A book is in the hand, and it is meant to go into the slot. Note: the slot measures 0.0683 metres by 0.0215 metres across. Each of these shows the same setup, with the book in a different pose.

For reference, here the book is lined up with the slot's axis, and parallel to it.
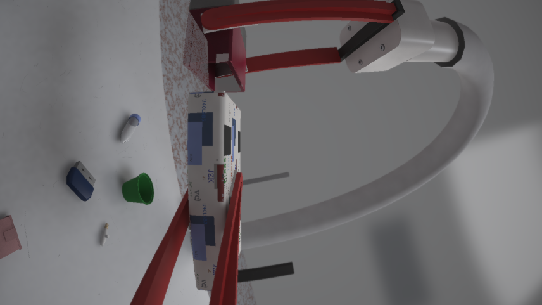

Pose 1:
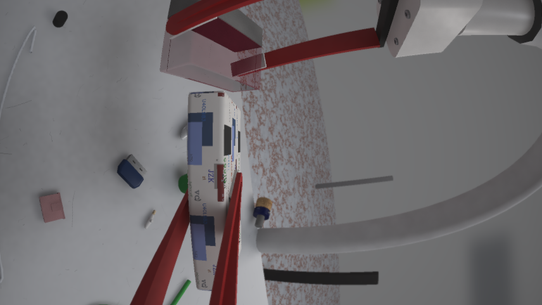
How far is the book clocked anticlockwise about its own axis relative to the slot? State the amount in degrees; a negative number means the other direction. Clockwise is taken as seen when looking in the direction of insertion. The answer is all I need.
-27

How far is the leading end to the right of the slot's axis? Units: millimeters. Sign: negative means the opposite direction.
2.9

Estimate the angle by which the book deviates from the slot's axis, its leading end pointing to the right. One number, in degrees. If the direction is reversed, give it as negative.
-1

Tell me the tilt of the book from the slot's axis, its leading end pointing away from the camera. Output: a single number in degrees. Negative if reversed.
1

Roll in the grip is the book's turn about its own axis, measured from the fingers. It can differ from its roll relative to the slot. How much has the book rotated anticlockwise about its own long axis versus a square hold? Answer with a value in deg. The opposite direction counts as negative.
0
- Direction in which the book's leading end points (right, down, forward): [0.01, -1.00, -0.06]

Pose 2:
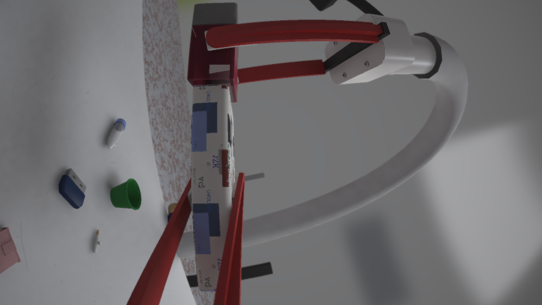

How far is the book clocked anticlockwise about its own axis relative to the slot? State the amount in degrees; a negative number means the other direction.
0

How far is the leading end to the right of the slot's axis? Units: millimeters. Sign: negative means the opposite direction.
0.0

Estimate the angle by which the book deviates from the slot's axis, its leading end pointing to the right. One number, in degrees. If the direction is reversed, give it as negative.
-1

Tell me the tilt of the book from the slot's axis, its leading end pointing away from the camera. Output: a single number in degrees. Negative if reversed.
11

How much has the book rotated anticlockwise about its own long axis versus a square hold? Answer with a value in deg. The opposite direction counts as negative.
-6
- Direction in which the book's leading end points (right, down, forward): [-0.04, -0.99, 0.12]

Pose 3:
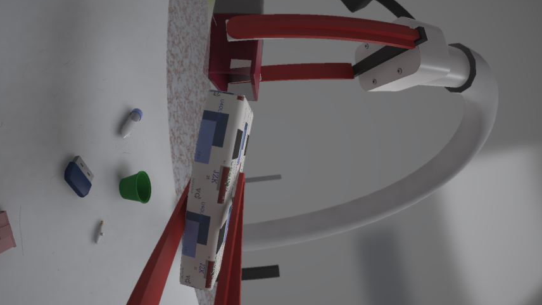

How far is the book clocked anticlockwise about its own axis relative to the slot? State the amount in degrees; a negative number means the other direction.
2

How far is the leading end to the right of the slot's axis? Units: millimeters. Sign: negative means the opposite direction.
0.5

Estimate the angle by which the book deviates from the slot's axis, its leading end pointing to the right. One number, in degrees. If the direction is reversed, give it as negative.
6

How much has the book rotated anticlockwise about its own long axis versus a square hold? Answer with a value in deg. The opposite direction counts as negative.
0
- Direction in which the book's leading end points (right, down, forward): [0.20, -0.98, -0.06]
